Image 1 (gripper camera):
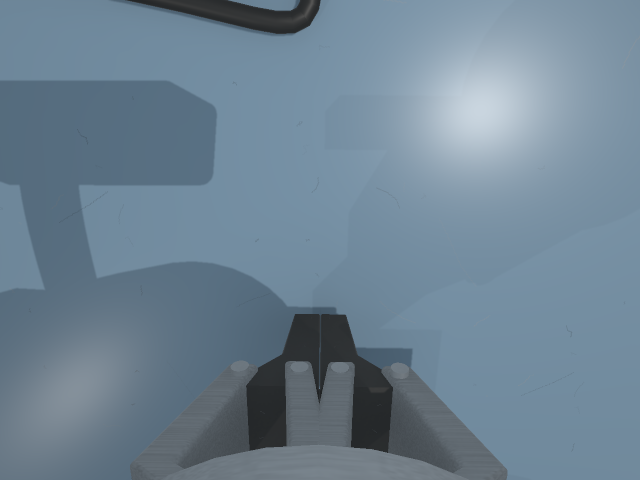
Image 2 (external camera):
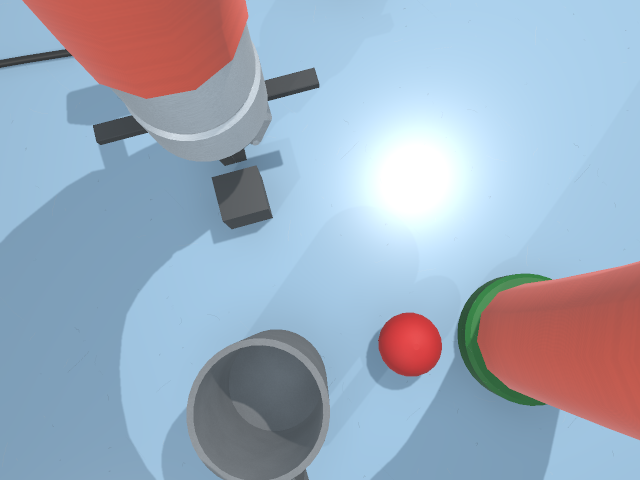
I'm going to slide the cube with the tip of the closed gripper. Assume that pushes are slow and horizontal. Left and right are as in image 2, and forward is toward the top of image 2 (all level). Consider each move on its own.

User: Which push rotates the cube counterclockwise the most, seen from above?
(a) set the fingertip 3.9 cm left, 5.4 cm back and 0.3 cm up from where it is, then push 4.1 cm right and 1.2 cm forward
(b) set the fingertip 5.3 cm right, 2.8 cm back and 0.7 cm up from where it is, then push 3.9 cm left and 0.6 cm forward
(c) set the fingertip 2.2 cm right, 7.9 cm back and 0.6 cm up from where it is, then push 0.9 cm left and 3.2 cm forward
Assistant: (b)

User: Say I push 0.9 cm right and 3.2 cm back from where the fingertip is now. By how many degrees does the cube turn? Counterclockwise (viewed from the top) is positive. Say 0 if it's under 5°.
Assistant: 0

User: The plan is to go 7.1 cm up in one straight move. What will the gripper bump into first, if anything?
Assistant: Nothing

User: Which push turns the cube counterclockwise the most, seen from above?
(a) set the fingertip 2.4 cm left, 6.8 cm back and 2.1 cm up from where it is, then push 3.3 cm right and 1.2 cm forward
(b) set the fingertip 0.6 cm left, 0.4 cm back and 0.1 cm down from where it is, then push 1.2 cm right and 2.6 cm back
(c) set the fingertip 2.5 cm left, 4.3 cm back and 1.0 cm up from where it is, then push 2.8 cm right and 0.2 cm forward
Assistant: (a)

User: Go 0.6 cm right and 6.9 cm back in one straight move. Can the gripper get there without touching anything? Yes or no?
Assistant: No

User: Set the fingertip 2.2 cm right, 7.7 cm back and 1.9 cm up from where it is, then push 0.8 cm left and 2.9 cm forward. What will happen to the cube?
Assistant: It slides along with almost no turn.

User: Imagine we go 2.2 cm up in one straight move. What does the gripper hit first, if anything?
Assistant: Nothing
